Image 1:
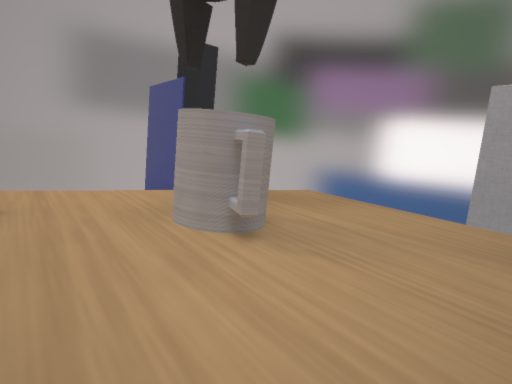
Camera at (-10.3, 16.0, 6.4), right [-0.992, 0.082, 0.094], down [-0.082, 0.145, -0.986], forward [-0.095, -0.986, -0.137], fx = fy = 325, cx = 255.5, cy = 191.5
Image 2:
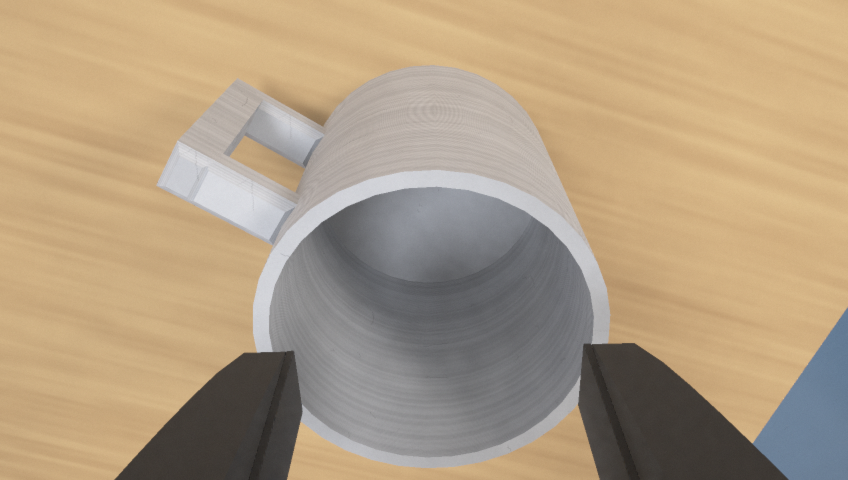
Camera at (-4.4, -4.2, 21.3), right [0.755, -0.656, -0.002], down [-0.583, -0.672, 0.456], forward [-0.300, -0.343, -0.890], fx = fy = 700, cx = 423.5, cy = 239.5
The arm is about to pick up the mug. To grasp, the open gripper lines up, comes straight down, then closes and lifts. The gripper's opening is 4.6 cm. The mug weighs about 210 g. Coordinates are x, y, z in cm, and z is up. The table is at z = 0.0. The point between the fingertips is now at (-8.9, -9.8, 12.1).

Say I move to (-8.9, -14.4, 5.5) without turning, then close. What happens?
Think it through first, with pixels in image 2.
Open fingertips: (462, 327) and (633, 323)
Their height above the table: 5.5 cm
Way in: clear.
The fingers overlap it by 3.1 cm from their tips.
Width at the pads: 1.5 cm
Once gripped, the pads press on it about 5° from head-on.
Weight: about 210 g
Center of mass: (411, 223), 4.3 cm horizontally from the middle of where it's gripped
The pads can hold that.
Answer: It's held firmly, and lifts cleanly.
